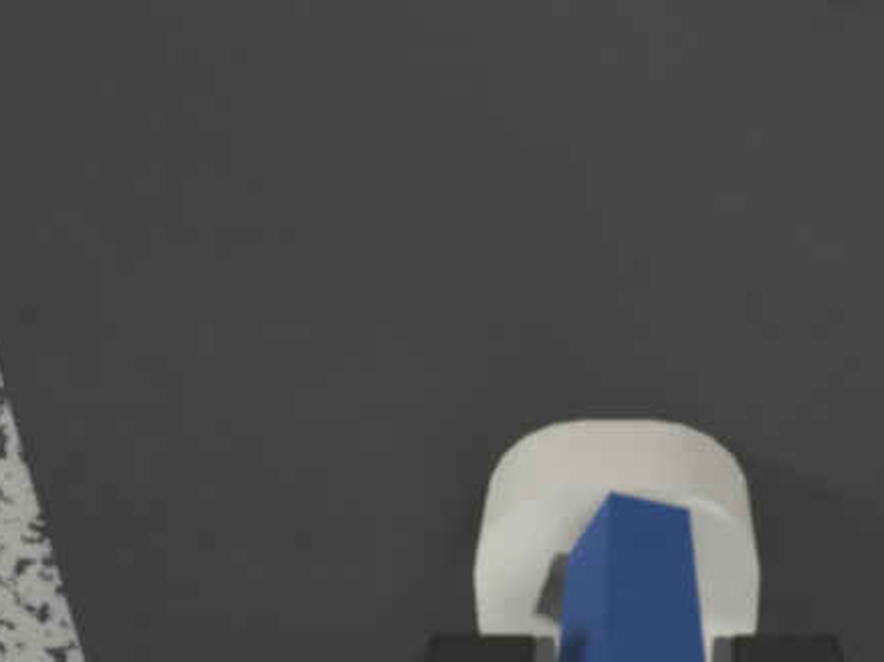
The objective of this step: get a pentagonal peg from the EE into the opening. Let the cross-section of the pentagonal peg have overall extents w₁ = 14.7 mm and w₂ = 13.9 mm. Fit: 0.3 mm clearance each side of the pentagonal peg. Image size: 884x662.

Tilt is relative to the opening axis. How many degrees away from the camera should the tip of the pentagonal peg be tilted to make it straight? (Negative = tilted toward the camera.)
-12.3°

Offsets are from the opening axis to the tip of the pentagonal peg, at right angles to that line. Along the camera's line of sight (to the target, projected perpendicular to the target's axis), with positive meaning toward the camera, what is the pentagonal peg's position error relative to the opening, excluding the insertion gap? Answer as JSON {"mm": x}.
{"mm": 9}

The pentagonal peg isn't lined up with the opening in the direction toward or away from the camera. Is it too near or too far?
Too near

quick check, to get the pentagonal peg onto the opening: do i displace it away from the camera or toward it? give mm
away from the camera, 9 mm

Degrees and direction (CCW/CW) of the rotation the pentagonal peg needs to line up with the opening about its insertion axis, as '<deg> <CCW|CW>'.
13.3 CCW

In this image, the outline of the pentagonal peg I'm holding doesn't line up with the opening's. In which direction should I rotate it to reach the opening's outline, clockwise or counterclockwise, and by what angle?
Counterclockwise, 13.3°.

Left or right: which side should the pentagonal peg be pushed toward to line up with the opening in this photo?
left
